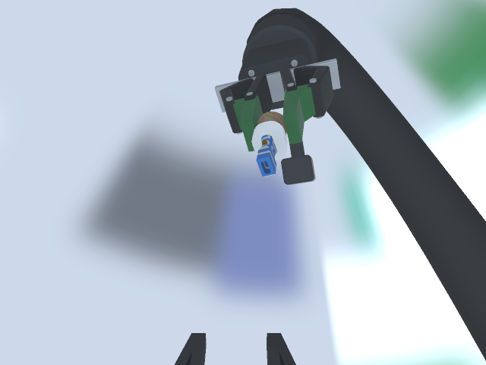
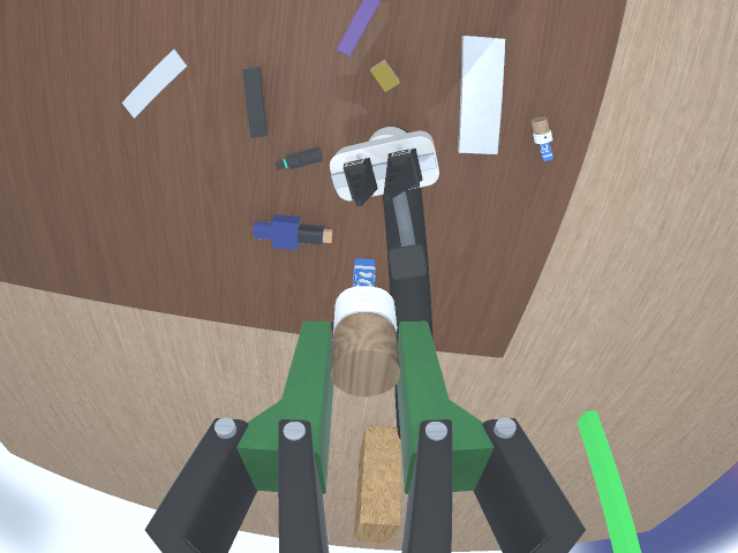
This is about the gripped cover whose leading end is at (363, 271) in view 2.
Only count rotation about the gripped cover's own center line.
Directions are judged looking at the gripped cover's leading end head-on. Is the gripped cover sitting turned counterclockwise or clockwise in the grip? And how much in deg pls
Counterclockwise, 5 degrees
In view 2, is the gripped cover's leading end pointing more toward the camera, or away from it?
Away
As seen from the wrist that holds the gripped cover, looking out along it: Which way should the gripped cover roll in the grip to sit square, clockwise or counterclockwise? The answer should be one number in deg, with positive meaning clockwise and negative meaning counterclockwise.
-5
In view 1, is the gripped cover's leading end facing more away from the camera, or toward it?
Toward
